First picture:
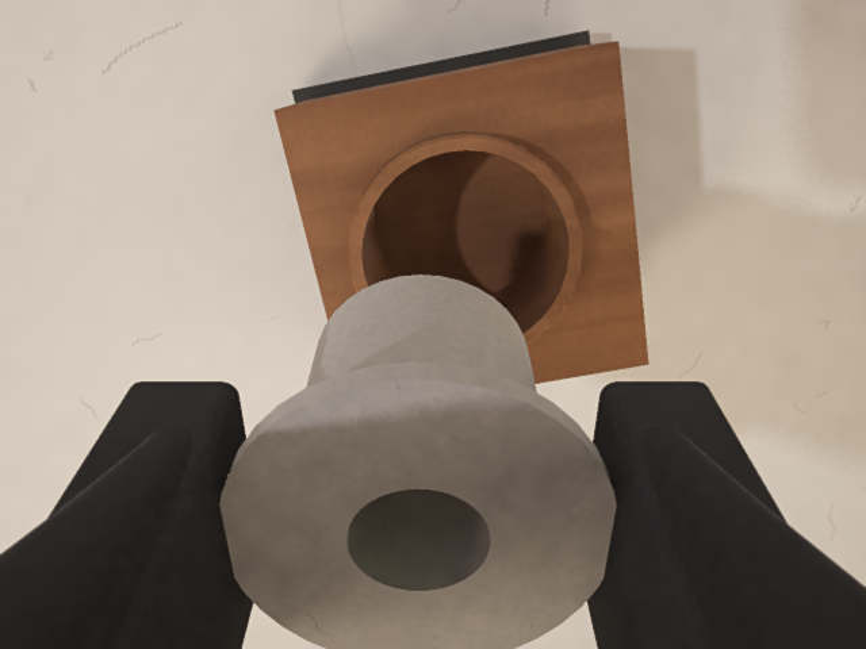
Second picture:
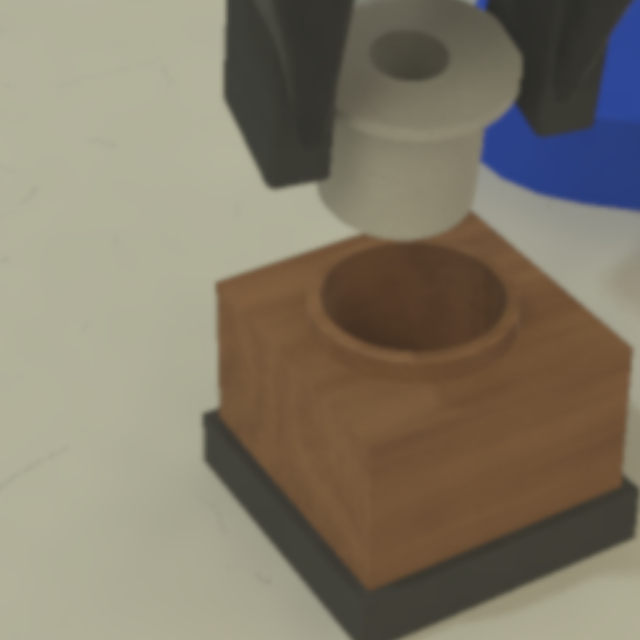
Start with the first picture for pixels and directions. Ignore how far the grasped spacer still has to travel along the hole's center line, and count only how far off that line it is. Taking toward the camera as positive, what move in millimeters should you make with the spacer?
5 mm
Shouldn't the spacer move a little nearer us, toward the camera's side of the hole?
Yes
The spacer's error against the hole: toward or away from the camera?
Away
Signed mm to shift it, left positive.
-6 mm
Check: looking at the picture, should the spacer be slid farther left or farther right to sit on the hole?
Farther right
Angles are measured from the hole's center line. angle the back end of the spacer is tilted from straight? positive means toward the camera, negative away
-10°
